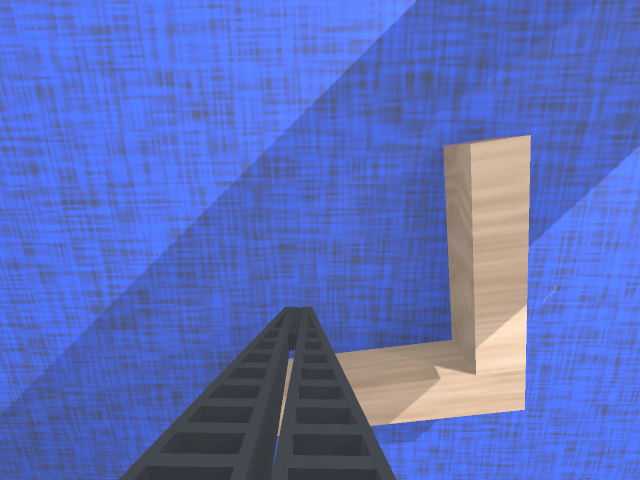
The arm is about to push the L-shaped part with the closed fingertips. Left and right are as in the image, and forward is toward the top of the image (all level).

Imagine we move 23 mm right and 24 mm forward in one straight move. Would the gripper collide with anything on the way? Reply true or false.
false

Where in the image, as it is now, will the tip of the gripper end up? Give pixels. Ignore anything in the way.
(358, 257)

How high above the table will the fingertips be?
16 mm
